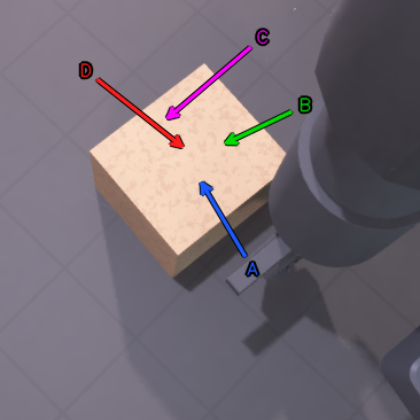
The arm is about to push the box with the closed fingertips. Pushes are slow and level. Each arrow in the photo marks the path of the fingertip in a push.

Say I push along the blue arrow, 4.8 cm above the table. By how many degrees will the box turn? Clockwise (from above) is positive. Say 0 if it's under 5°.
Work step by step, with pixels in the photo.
The push goes from (244, 255) to (202, 183).
In the photo, it goes mostly up.
The center of mass is at (187, 175). Projected to the push's height, it's at (190, 163).
The push's line passes through the center of mass.
Pushing up, through the center of mass, slides it with almost no turn.
Answer: 0
